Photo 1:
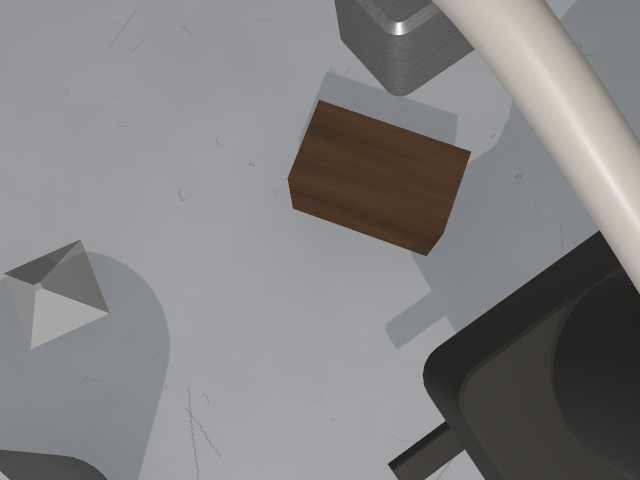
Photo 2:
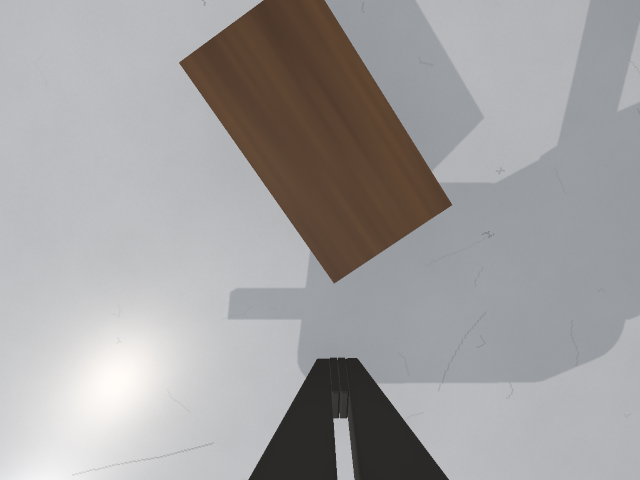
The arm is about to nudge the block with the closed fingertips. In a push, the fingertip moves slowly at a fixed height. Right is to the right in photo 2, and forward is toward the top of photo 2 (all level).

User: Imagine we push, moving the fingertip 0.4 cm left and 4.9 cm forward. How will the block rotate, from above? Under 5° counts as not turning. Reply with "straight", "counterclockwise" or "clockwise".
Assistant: straight

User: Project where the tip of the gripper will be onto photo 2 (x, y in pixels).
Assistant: [325, 224]
